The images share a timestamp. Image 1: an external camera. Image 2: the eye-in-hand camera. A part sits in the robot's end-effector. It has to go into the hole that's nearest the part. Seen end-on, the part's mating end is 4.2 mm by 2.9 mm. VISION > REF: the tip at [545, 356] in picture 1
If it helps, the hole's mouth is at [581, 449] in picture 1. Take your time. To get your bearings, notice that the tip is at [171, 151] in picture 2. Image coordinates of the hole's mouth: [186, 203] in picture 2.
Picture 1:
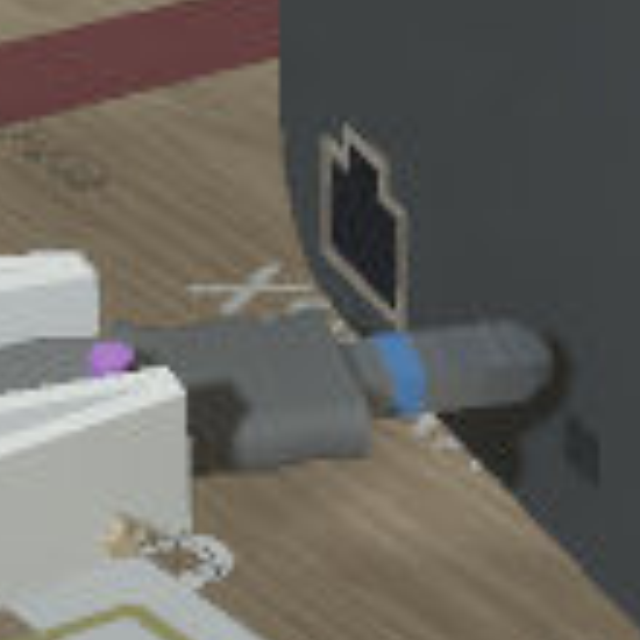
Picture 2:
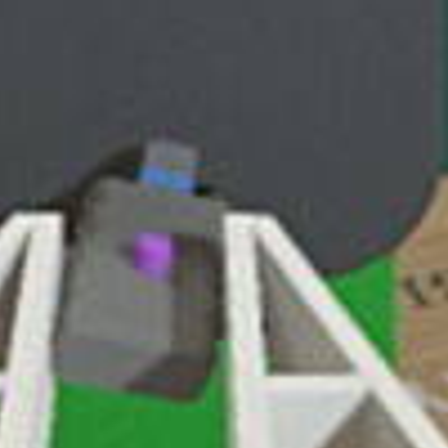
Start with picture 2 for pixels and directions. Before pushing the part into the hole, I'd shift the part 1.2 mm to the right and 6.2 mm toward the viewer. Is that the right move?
Not yet. That move goes the wrong way. Swing the part's rear end 5° to the right, pivoting on its tip. Twist it 13° anticlockwise, as seen from its rear end. Shift the part 1.2 mm to the right and 6.2 mm away from the viewer. Then guide it straight in.
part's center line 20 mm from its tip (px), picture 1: [226, 396]
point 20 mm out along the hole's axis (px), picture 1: [276, 506]
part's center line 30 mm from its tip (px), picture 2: [140, 309]
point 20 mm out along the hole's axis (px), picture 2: [191, 307]
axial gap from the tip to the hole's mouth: 2.1 mm
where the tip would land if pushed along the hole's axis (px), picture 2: [171, 142]
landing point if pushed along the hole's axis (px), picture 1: [577, 351]
